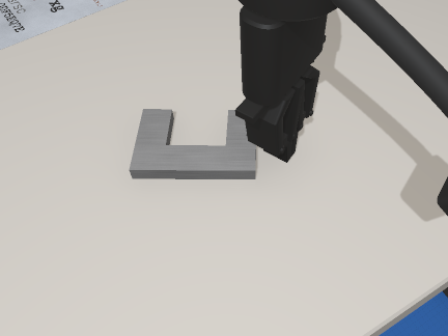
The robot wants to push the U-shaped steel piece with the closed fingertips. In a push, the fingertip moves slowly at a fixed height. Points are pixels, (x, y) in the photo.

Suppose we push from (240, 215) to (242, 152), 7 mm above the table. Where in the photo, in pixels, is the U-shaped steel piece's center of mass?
(196, 148)

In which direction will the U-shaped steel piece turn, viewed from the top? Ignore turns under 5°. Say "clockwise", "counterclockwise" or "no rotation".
counterclockwise
